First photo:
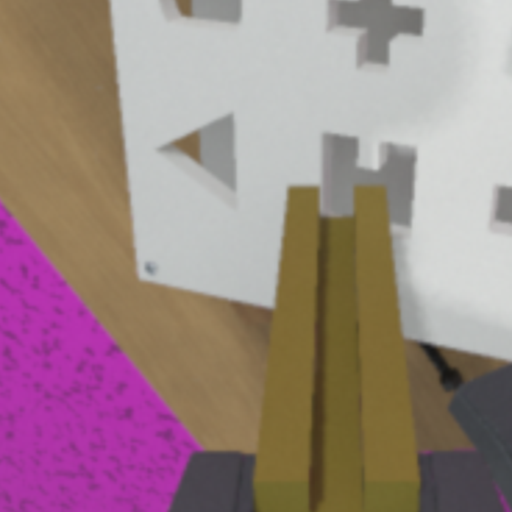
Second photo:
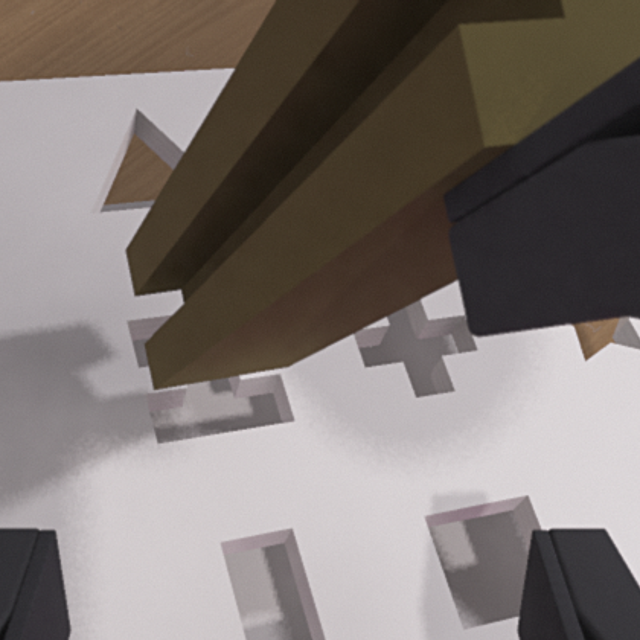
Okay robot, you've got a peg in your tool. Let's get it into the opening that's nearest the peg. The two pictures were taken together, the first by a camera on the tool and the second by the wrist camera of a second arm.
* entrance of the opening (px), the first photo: (367, 186)
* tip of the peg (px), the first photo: (336, 229)
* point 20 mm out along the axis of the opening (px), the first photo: (340, 215)
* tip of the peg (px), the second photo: (208, 309)
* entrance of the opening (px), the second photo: (210, 370)
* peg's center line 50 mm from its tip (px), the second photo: (298, 228)
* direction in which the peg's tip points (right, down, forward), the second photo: [-0.31, 0.09, 0.95]
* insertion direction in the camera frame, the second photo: [-0.20, 0.44, 0.88]
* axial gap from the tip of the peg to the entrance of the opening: 21.8 mm
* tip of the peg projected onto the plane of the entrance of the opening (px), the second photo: (192, 372)
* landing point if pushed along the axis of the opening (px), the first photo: (365, 198)
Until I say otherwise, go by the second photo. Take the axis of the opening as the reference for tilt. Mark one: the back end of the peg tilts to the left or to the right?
right
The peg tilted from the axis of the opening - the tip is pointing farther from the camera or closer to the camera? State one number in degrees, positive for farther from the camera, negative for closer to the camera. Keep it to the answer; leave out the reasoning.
19
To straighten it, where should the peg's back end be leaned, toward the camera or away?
It should be leaned away from the camera.
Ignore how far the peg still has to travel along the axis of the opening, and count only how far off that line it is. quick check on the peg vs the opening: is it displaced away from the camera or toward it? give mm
toward the camera, 1.3 mm
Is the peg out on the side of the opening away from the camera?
No
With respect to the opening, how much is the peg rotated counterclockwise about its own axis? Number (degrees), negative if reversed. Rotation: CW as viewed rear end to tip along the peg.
2
